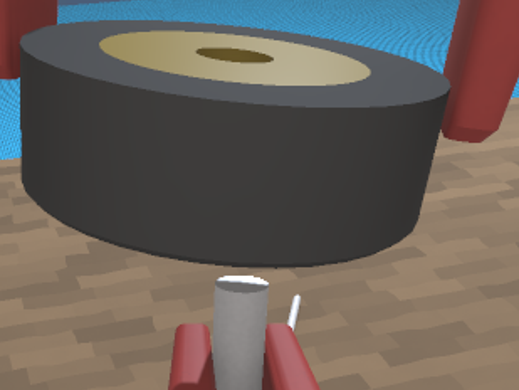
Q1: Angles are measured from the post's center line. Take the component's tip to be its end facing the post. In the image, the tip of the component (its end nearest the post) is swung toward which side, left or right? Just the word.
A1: left
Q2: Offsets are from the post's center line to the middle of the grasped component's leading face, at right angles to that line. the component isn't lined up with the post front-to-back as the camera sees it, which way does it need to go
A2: back, away from the camera
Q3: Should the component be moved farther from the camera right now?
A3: Yes
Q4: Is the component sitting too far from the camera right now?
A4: No
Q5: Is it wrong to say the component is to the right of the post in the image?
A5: Yes
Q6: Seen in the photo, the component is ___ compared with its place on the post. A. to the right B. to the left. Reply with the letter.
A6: B
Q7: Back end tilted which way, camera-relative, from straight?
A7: Toward the camera.
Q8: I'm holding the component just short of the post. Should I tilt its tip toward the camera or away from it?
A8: Toward the camera.
